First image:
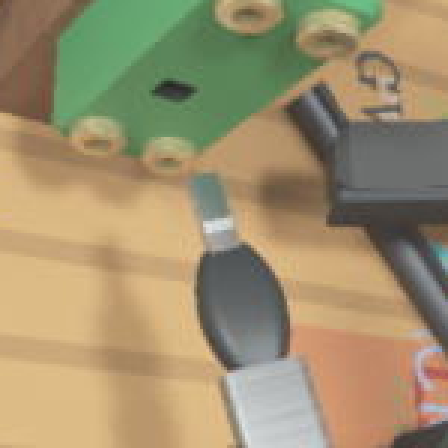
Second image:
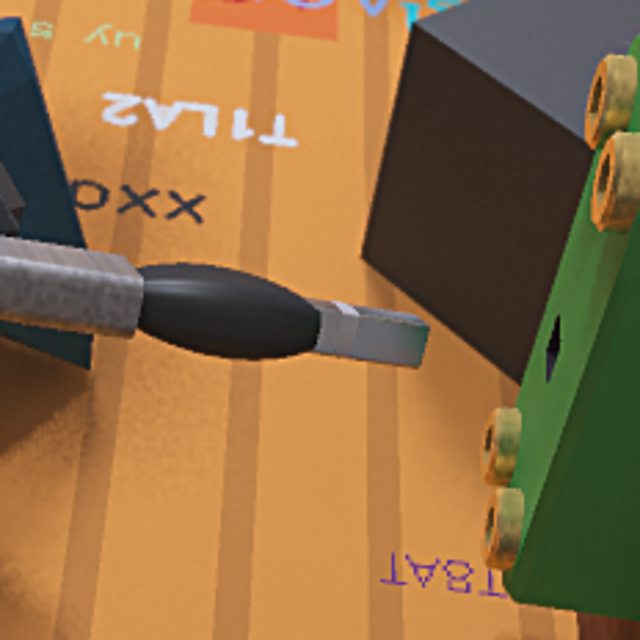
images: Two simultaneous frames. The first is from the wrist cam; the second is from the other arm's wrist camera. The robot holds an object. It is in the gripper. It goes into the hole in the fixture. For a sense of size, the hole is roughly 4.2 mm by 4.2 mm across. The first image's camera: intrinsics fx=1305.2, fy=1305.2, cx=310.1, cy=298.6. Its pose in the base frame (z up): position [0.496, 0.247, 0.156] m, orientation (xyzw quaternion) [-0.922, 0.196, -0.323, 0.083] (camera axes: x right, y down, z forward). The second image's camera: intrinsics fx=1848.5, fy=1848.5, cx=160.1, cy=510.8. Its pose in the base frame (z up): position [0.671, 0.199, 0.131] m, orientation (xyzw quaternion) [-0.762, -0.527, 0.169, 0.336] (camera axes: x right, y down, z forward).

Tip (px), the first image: [202, 181]
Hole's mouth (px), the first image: [173, 90]
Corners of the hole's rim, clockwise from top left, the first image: [149, 93], [166, 78], [198, 88], [181, 102]
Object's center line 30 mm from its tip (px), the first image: [279, 430]
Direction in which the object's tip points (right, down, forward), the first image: [-0.29, -0.89, 0.35]
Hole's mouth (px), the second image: [553, 349]
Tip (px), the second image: [417, 342]
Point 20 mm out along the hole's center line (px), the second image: [301, 311]
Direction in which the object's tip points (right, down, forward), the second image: [0.95, 0.12, 0.27]
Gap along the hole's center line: 11.0 mm
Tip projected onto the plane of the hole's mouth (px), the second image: [558, 363]
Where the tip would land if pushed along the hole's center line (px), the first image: [204, 93]

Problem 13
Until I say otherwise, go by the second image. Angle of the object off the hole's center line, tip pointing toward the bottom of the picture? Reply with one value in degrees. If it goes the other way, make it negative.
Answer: +0.5

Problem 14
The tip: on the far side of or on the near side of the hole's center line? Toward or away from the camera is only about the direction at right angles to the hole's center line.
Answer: Near side

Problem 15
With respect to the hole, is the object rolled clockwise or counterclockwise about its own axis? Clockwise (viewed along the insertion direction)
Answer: Counterclockwise

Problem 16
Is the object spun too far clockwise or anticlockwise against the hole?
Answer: anticlockwise

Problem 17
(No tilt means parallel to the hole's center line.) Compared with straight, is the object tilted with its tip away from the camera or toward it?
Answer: It's tilted with its tip away from the camera.

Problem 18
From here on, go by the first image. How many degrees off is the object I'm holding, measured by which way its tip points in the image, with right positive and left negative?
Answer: -15.9°
